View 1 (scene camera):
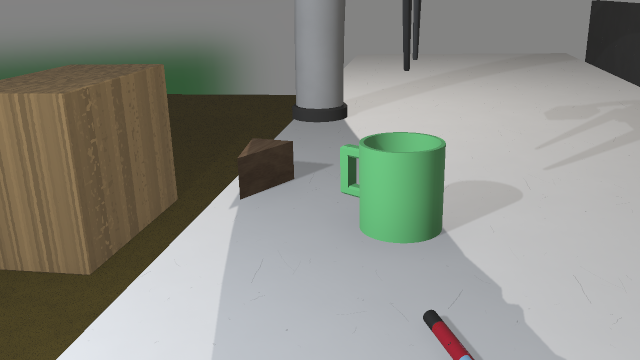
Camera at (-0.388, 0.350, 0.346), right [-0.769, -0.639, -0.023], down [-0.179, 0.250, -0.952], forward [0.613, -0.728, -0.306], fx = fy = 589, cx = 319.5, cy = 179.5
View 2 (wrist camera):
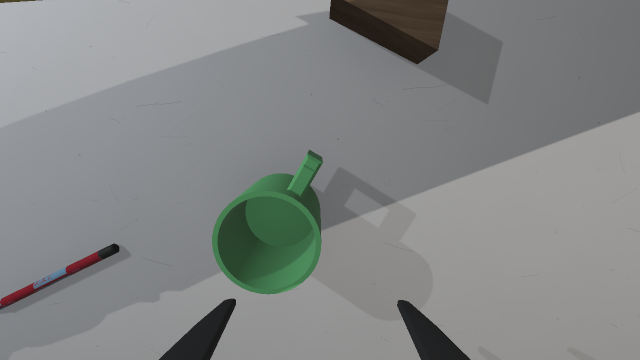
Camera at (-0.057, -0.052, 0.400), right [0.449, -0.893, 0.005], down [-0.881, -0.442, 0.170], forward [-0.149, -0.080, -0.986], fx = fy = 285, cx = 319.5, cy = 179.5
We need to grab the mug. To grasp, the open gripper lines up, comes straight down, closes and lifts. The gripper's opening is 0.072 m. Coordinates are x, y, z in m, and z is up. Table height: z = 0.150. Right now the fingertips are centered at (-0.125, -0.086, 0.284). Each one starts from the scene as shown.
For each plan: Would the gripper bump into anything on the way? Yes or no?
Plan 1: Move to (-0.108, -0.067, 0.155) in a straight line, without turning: Yes
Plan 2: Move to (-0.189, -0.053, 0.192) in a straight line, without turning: No
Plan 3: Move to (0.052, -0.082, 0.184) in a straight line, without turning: Yes
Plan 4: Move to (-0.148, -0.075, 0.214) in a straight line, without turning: Yes
